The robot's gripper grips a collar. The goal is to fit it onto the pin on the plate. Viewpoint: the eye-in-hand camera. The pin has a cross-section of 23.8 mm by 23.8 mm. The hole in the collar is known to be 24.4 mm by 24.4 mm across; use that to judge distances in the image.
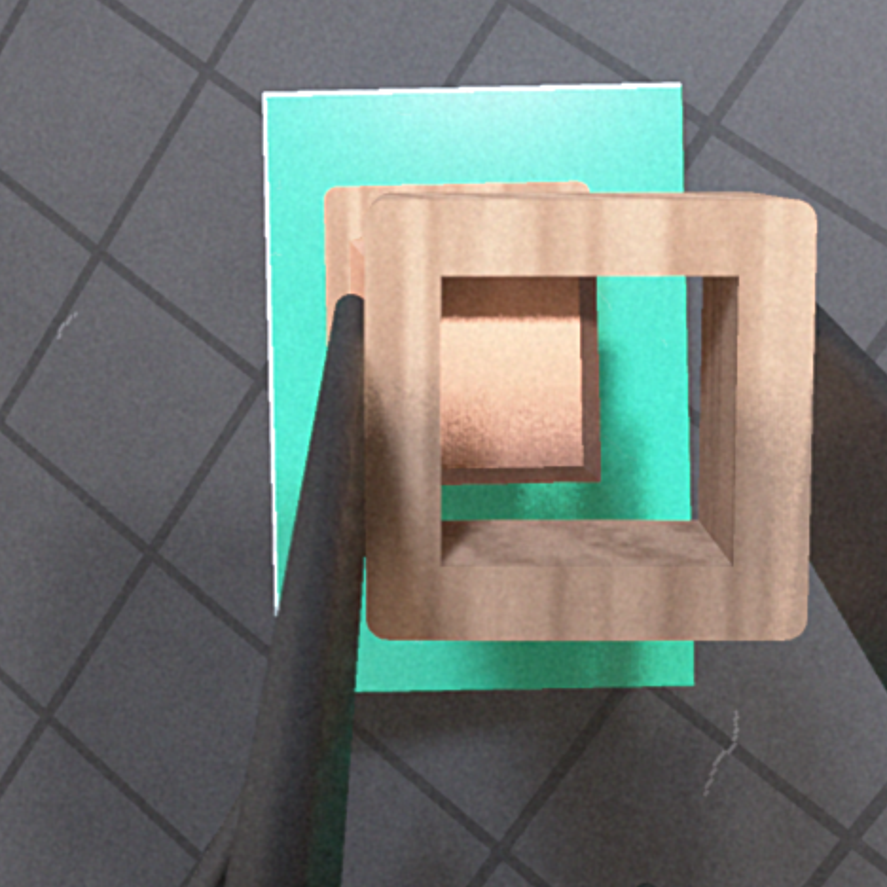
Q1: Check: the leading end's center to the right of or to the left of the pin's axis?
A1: right

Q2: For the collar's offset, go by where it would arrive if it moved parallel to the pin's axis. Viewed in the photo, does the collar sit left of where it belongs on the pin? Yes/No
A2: No

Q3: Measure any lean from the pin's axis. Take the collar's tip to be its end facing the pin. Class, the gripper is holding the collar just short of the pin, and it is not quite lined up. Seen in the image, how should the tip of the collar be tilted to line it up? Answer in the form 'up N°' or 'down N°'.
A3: down 3.7°

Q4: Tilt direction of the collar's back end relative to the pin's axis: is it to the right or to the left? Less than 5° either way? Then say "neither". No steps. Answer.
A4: neither

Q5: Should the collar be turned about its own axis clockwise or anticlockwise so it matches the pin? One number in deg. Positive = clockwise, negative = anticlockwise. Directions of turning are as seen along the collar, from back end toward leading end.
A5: -1.3

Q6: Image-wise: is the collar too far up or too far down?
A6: Too far down

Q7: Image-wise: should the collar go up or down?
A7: Up

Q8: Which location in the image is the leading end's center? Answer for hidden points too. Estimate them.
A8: (569, 391)

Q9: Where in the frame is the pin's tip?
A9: (476, 364)

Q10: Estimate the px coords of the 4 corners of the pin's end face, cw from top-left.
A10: (369, 262), (578, 257), (582, 465), (374, 470)

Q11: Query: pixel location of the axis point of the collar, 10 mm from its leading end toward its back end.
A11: (584, 415)

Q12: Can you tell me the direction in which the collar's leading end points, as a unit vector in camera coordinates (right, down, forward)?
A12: [0.00, -0.07, 1.00]

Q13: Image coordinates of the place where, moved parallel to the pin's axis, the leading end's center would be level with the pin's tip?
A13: (566, 387)

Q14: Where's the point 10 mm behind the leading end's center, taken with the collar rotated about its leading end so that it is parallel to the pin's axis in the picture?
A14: (583, 408)
